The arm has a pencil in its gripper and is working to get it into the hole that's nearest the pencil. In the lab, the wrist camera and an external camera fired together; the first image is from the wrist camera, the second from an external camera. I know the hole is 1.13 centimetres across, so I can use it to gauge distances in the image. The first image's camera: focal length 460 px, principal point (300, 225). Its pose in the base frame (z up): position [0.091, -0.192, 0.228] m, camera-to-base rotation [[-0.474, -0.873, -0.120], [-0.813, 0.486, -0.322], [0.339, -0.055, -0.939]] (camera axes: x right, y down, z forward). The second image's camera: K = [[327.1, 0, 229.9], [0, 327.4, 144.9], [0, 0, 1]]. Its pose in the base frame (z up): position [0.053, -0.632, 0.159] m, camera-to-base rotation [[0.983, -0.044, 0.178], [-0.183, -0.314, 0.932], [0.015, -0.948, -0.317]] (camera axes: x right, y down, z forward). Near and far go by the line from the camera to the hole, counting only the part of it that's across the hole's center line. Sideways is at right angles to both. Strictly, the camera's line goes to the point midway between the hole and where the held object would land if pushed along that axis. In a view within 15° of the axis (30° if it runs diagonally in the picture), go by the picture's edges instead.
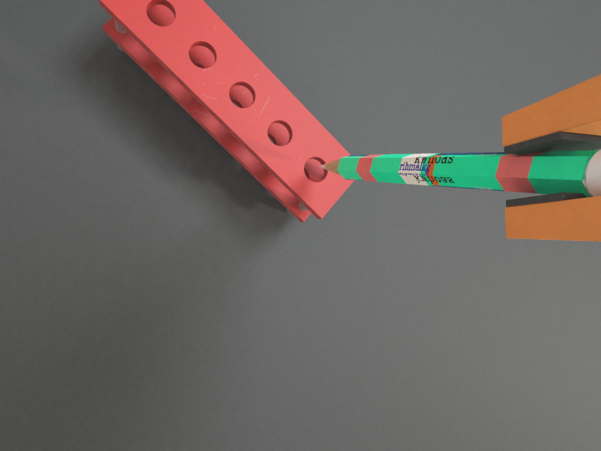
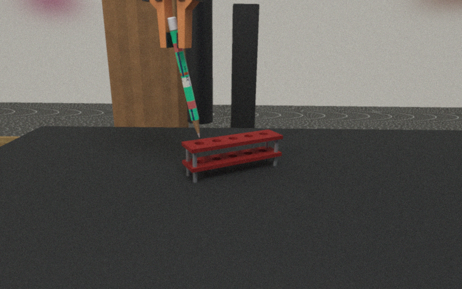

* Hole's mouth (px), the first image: (316, 169)
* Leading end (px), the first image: (321, 166)
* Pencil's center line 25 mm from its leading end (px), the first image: (352, 167)
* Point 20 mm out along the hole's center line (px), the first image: (334, 161)
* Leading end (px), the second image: (199, 137)
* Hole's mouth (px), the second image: (199, 143)
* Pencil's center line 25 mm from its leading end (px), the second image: (194, 116)
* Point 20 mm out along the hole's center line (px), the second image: (199, 126)
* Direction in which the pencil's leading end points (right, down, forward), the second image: [0.19, 0.92, 0.34]
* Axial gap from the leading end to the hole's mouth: 7.1 mm
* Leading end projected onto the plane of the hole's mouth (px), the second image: (199, 143)
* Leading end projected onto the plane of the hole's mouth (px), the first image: (315, 169)
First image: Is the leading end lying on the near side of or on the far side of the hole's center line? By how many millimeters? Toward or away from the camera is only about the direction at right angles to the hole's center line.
Near side, 0.1 mm
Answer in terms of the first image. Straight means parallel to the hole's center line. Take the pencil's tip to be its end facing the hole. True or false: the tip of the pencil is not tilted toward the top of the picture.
False
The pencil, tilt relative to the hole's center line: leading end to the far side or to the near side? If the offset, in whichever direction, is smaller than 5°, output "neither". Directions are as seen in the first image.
neither
